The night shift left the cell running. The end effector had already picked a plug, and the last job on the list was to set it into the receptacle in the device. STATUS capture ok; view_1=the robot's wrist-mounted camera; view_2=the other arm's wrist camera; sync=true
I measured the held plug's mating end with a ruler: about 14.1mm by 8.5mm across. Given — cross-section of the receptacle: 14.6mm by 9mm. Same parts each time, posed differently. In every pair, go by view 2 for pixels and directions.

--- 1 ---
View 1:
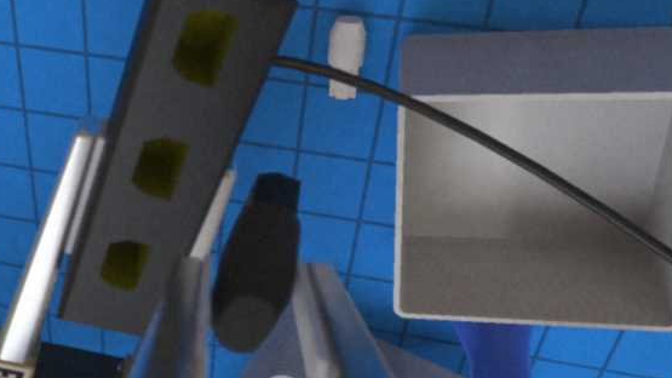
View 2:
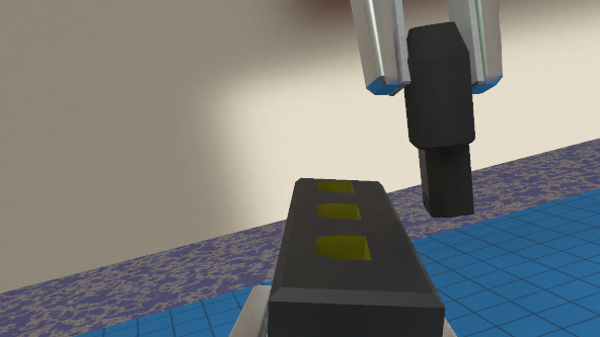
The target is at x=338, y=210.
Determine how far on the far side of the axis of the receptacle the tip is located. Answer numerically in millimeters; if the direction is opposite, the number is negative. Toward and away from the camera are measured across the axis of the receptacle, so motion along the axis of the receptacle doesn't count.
+3.3

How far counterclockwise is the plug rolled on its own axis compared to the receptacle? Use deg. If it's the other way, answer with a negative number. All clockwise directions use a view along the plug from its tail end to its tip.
0

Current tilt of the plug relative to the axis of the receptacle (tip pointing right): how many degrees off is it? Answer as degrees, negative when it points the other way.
+11

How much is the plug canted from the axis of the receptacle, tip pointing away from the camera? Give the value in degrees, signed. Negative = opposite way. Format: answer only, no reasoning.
+2

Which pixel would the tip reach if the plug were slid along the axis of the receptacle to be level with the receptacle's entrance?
x=446, y=214

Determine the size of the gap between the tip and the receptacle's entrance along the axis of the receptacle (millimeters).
1.2 mm

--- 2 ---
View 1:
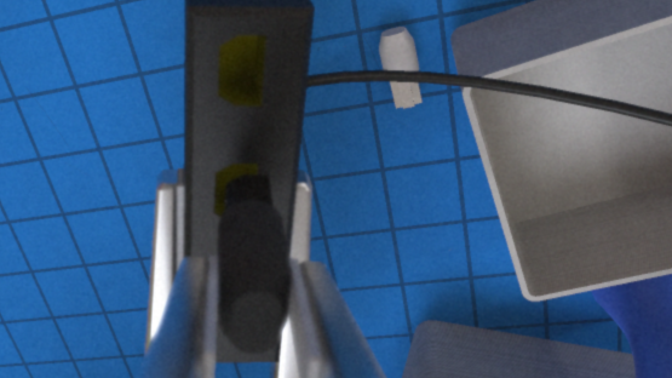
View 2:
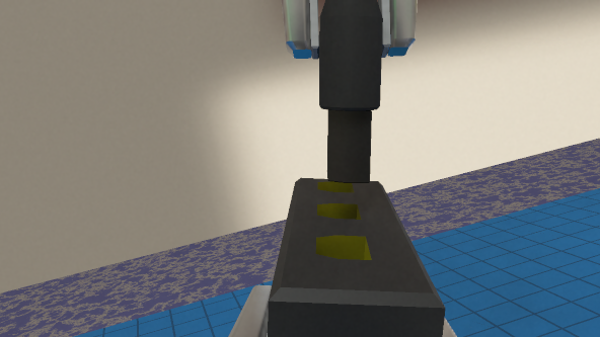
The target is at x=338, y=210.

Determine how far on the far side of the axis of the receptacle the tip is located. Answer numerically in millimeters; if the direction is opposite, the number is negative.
+1.7

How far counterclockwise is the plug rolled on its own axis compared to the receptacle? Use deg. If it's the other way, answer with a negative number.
0

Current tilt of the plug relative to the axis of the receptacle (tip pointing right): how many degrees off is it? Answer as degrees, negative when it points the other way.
+2

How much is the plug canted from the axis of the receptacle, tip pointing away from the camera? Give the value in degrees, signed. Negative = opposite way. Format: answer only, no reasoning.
0

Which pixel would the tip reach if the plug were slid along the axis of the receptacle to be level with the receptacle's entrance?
x=345, y=209

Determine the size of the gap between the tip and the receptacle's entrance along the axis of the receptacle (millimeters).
7.0 mm

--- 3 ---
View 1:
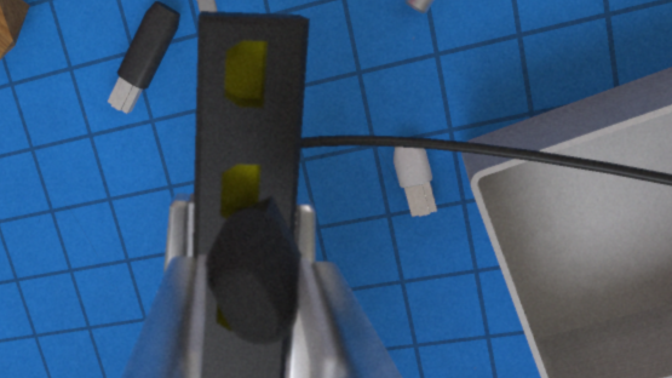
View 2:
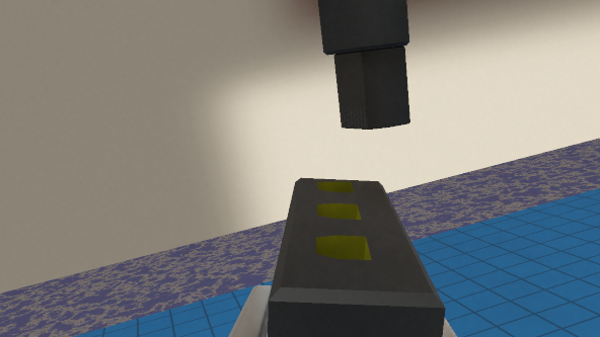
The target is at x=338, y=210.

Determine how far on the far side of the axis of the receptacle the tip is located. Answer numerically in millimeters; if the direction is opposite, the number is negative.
-2.5

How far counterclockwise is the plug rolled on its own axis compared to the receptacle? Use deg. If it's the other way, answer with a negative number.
+30

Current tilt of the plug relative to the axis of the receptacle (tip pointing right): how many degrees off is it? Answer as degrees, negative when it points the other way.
+9

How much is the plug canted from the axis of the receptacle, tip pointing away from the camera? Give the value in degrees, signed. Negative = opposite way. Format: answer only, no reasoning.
+1

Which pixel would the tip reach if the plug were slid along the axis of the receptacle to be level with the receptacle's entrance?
x=366, y=214

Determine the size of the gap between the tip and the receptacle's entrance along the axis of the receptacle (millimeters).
18.3 mm
